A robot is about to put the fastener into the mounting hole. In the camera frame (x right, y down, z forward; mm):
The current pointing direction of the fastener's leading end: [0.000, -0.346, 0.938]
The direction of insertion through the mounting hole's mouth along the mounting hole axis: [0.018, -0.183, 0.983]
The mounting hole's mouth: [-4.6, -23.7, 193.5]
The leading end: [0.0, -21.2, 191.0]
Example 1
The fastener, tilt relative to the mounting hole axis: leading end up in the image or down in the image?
up
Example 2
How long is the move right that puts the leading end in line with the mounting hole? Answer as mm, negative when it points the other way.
-5
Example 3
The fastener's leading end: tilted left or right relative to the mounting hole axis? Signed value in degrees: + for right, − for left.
-1
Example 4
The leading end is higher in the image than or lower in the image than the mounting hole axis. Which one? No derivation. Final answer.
lower
